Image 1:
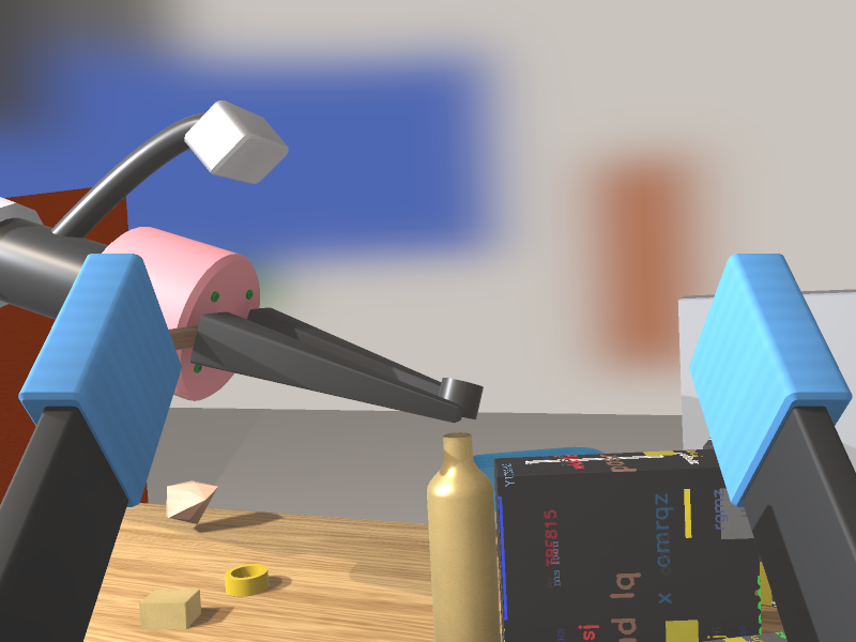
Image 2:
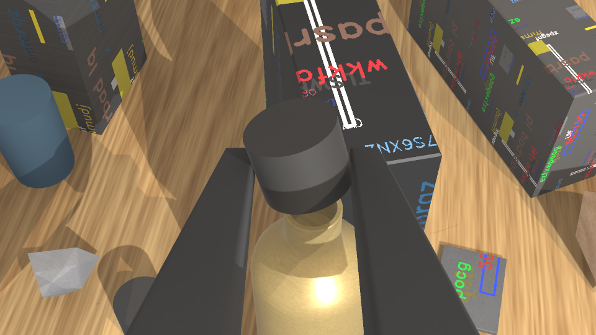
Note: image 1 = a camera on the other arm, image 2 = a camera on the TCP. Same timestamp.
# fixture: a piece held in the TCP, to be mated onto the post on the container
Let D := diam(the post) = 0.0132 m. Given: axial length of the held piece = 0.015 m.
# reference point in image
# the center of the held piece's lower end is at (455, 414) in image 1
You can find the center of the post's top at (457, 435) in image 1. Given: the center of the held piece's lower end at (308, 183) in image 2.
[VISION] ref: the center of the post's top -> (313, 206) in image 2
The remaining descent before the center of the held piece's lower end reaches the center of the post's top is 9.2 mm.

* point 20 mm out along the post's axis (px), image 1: (455, 391)
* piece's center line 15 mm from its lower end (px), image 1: (462, 382)
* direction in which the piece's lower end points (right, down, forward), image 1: [-0.23, 0.96, -0.14]
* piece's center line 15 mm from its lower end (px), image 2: (289, 126)
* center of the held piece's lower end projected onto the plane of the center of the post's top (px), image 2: (308, 208)
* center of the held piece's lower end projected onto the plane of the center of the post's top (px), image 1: (456, 434)
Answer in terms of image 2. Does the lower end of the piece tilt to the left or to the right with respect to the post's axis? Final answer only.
right
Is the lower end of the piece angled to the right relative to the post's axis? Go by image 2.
yes
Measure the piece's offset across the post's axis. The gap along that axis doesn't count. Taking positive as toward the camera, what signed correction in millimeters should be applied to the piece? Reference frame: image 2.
-1 mm
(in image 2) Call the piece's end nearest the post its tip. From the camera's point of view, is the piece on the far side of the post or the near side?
The near side
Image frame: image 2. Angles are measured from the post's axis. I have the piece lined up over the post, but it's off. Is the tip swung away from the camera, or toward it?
Toward the camera.
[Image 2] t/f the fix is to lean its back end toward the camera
true
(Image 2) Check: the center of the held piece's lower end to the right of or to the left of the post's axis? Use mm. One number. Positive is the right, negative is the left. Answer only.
-1
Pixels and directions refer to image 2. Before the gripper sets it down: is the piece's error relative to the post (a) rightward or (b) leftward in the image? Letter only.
b
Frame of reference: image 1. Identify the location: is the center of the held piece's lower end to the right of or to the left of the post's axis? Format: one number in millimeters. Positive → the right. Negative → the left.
0
